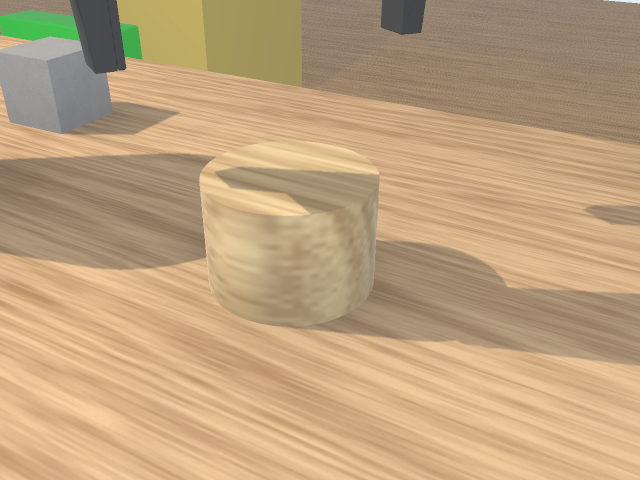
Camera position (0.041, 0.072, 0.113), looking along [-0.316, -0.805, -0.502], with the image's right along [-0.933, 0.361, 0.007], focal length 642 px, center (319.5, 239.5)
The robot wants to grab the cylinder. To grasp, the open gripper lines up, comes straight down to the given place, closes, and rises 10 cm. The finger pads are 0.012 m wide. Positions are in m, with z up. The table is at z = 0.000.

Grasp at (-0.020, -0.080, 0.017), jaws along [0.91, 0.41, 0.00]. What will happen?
It's held firmly, and lifts cleanly.
